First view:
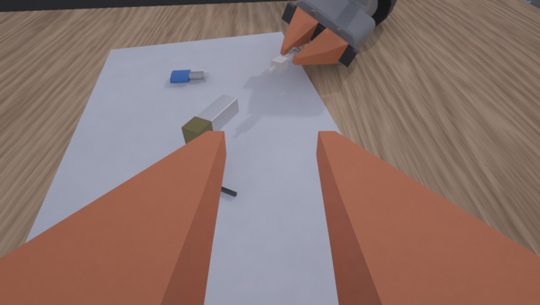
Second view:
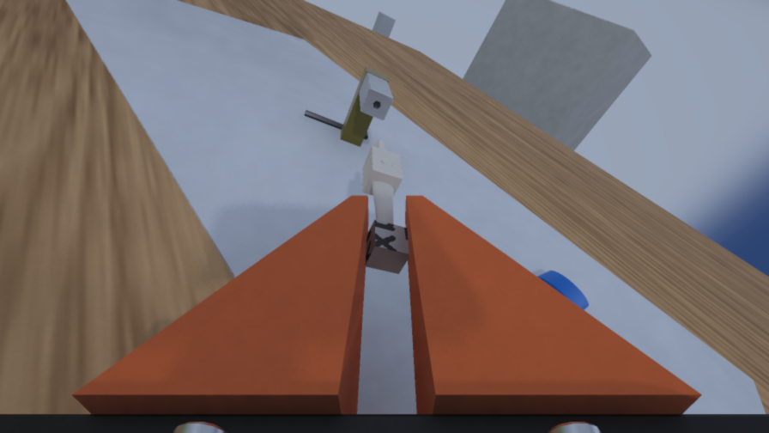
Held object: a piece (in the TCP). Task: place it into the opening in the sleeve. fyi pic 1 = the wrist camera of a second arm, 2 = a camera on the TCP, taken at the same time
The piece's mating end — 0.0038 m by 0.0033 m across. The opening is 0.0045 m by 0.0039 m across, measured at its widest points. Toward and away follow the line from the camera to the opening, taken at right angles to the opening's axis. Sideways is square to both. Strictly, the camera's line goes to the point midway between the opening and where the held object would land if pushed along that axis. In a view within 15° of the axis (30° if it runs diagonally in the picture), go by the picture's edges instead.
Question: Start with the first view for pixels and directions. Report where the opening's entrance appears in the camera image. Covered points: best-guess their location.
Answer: (231, 103)

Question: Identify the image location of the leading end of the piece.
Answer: (268, 71)

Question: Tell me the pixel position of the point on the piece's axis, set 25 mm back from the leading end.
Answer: (281, 62)

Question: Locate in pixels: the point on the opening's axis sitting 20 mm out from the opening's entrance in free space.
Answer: (244, 91)

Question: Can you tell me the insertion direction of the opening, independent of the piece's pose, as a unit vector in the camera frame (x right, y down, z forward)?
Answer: [-0.47, 0.59, -0.66]

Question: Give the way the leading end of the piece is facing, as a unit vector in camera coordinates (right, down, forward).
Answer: [-0.48, 0.52, -0.71]

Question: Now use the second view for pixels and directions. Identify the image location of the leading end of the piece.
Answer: (379, 144)

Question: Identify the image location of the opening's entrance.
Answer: (376, 104)

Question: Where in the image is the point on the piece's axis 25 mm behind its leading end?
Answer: (382, 181)

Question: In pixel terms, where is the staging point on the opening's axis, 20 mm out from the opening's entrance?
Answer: (379, 118)

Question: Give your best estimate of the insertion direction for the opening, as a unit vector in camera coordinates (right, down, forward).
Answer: [-0.09, -0.59, 0.81]

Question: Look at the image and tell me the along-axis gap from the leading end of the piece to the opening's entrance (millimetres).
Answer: 56 mm

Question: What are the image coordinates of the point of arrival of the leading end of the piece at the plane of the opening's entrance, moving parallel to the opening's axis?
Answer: (371, 100)

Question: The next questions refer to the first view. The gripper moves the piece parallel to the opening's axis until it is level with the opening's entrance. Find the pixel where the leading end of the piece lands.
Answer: (234, 102)

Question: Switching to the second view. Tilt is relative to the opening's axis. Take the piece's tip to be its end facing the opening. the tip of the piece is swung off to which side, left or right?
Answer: right

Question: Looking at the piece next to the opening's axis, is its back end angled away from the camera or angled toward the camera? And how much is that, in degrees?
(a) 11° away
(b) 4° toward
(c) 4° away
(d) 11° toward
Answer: c

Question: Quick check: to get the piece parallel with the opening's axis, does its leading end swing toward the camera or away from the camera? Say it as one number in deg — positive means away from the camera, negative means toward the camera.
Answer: 4

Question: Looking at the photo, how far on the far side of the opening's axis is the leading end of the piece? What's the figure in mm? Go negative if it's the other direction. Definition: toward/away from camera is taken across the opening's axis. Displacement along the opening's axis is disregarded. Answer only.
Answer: -3

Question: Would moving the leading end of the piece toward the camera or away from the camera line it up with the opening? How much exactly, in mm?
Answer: Away, 3 mm

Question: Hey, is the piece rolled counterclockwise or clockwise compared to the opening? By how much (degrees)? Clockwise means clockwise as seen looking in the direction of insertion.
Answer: Hard to tell from this view: probably between 6° clockwise and 26° counterclockwise. A closer look or another angle would help.

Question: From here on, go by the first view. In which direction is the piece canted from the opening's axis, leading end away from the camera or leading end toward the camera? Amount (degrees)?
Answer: Toward, 3°

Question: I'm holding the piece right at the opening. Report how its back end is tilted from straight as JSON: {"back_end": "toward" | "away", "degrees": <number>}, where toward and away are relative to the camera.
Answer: {"back_end": "away", "degrees": 3}

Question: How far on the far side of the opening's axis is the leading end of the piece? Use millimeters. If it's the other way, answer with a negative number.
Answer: -3

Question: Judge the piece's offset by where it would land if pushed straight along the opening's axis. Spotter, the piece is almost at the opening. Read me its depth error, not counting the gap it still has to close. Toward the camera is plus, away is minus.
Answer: +3 mm
